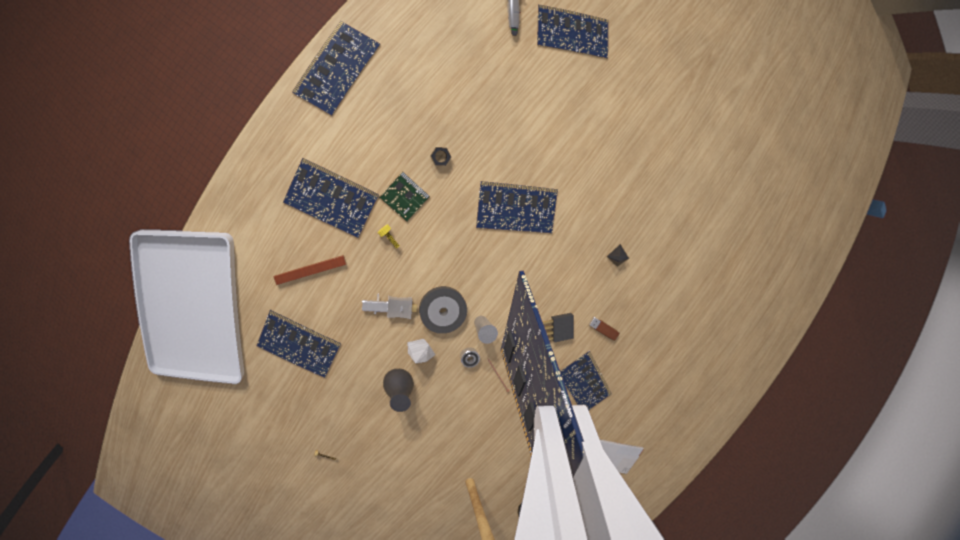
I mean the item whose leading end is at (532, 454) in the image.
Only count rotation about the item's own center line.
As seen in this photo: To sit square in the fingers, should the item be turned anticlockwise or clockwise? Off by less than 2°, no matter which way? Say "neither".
clockwise

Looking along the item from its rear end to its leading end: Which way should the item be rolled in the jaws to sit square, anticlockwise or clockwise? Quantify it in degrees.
clockwise, 14°

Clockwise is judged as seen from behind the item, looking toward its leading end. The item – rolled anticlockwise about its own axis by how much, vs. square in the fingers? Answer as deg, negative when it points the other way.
14

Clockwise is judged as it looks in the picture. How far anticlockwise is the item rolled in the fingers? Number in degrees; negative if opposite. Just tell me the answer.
14
